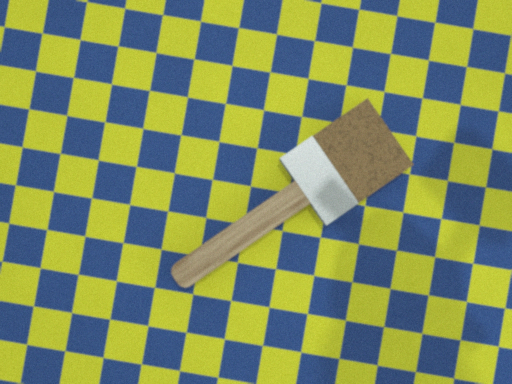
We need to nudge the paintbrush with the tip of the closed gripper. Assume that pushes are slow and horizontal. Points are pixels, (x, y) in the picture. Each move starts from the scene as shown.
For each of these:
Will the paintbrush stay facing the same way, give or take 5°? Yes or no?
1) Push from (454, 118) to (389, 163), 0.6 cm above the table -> Yes
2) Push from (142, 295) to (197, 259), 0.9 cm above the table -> Yes
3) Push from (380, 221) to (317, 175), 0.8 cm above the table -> No
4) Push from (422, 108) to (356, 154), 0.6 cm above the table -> Yes
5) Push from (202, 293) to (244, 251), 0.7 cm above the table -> Yes
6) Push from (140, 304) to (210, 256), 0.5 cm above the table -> Yes
